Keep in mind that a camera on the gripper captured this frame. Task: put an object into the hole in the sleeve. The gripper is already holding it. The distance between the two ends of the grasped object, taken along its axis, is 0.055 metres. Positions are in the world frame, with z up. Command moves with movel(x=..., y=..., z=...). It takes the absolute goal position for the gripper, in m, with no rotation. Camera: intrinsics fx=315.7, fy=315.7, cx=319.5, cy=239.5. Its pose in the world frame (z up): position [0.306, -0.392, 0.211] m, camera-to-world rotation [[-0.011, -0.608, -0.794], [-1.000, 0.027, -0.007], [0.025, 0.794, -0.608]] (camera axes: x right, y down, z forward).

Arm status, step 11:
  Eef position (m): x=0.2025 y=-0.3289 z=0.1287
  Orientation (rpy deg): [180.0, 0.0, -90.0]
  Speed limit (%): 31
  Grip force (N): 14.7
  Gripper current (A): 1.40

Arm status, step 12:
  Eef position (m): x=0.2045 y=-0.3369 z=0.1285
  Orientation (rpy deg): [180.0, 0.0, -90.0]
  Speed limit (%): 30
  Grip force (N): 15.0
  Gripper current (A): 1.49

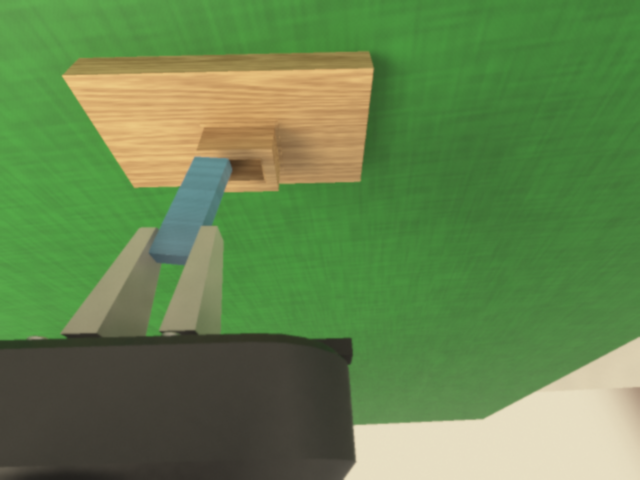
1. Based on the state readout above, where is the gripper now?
x=0.2045 y=-0.3369 z=0.1285
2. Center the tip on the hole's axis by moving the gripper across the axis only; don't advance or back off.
movel(x=0.1892, y=-0.3450, z=0.1285)
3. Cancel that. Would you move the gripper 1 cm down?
movel(x=0.2045, y=-0.3369, z=0.1185)
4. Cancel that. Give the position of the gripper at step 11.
x=0.2025 y=-0.3289 z=0.1287
